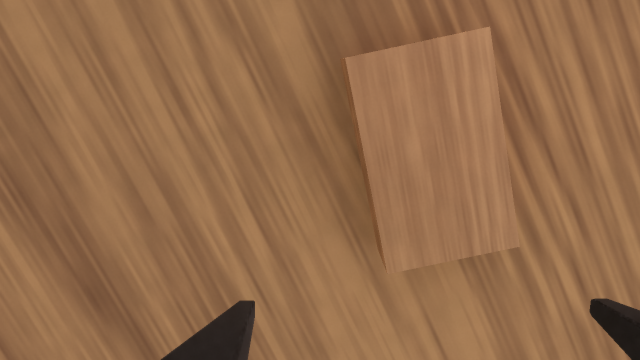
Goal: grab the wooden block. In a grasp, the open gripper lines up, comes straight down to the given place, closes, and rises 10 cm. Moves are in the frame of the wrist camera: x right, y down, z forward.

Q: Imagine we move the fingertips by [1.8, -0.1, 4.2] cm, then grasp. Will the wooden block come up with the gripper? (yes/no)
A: no

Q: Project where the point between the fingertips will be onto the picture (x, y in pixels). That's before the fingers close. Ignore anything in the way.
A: [450, 274]

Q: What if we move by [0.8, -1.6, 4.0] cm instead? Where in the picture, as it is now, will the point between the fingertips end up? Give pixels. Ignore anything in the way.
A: [424, 233]

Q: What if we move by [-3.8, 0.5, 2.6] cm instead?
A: [293, 302]

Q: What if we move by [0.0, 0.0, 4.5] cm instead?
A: [399, 276]

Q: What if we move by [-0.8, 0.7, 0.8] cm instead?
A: [392, 323]

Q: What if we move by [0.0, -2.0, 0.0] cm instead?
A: [424, 236]

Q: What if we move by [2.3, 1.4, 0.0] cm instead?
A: [507, 357]

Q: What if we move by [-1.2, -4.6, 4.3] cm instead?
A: [366, 149]
